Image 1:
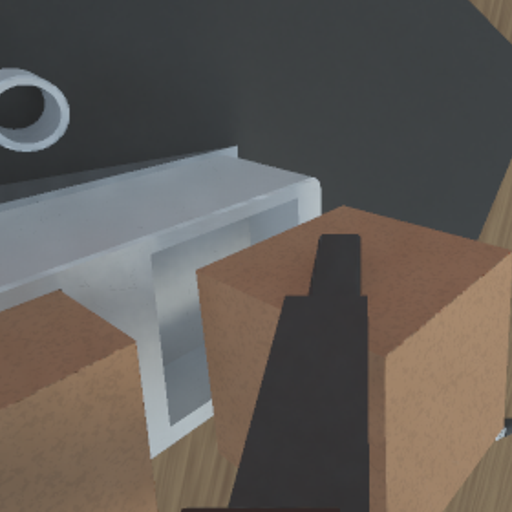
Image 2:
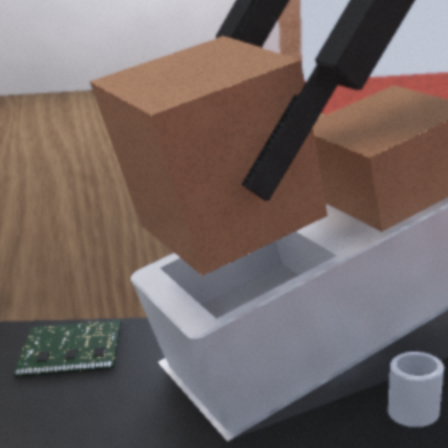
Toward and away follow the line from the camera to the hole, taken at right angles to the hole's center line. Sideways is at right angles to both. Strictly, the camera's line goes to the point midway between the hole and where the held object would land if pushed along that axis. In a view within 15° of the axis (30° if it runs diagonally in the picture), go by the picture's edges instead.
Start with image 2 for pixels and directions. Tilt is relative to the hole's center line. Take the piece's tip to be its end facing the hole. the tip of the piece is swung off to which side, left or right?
left
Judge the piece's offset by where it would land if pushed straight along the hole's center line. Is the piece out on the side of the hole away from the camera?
No
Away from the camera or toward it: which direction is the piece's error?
Toward the camera.
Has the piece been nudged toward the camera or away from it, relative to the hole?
Toward it
